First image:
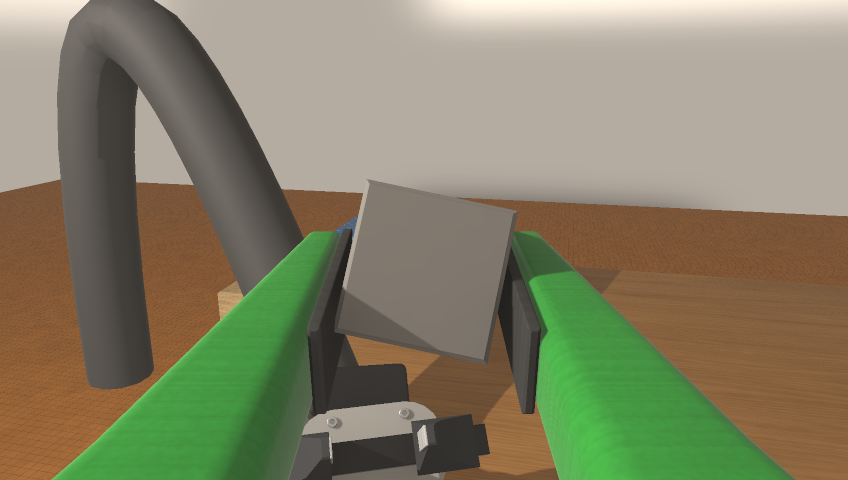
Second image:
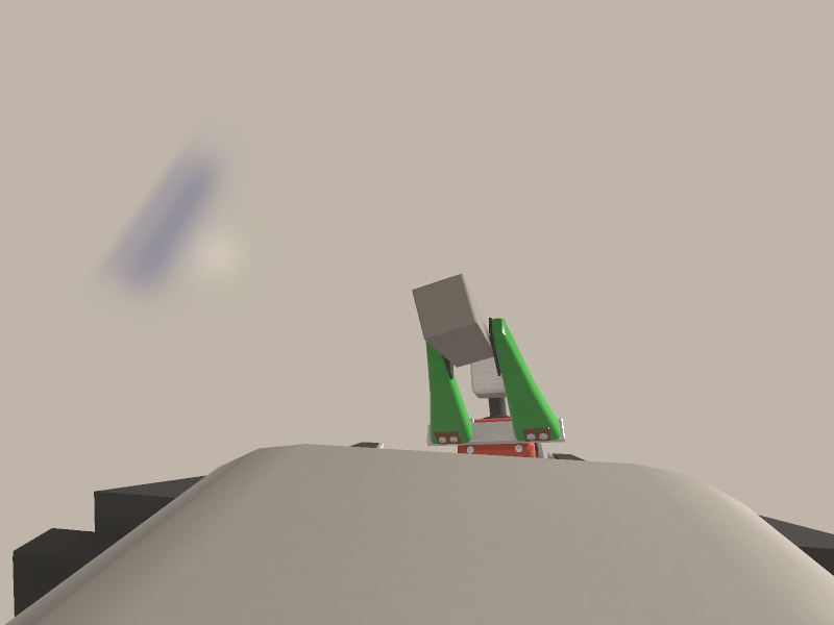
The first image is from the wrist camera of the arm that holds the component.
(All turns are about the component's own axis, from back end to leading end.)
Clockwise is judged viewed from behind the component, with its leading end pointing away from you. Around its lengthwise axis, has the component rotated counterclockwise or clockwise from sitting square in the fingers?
Clockwise
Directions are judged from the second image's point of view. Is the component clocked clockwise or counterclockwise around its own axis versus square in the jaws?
Counterclockwise
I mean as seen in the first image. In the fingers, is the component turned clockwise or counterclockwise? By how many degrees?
Clockwise, 12.0 degrees
